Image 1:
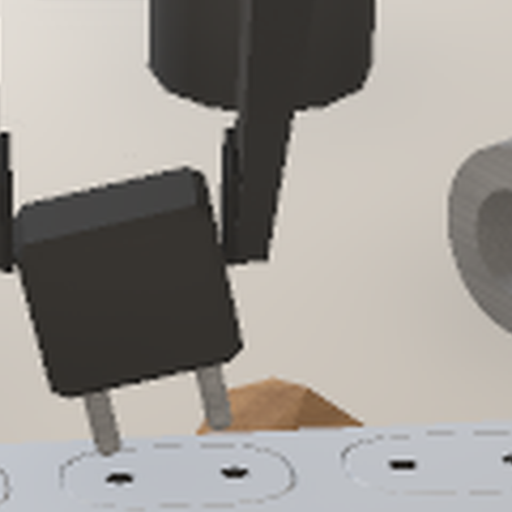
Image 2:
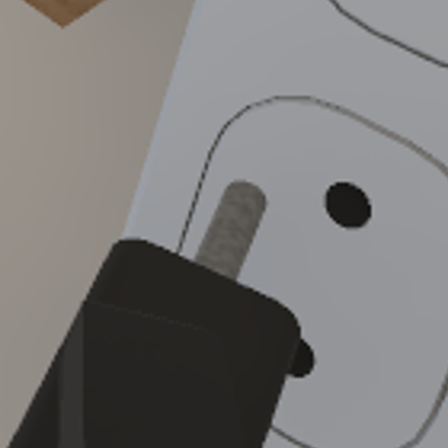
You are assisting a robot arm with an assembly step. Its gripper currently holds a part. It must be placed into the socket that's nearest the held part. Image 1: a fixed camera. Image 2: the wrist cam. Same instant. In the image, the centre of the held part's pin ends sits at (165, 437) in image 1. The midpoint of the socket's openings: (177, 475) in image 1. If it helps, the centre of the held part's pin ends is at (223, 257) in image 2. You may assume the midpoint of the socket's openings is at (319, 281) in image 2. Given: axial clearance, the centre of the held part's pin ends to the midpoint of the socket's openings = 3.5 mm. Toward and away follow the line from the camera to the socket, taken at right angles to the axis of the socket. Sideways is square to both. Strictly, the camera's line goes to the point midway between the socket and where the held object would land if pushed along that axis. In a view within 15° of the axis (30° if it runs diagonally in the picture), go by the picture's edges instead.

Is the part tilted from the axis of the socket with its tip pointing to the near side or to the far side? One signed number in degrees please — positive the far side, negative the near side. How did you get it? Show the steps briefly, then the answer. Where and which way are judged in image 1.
If it were straight, the part would be seen about 72° from end-on
It's seen about 60° from end-on
Its rear end leans 72 - 60 = 12° to the near side, so its tip points to the far side
Final answer: 12

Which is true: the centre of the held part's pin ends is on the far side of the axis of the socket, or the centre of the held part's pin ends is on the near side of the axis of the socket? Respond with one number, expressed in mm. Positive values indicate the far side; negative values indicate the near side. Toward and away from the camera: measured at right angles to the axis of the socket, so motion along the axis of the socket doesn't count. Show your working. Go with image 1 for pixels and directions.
Image 1: tip at (165, 437), socket at (177, 475)
Image 2: tip at (223, 257), socket at (319, 281)
Let g be the gap along the axis, d the offset away from image 1's camera, and s the offset to the right in image 1
s ≈ -1.9 mm
In image 1 it looks 6.3 mm out along the axis: 0.95 g + 0.32 d = 6.3
In image 2 it looks -8.8 mm across the axis (right is positive): -0.99 d - 0.16 s = -8.8
Solving: g = 3.5 mm, d = 9.2 mm
Final answer: 9.2
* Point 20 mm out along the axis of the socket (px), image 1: (176, 358)
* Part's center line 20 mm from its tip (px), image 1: (140, 335)
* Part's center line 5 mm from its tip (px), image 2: (208, 291)
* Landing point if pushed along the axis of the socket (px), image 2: (237, 243)
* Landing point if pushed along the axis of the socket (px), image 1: (165, 457)
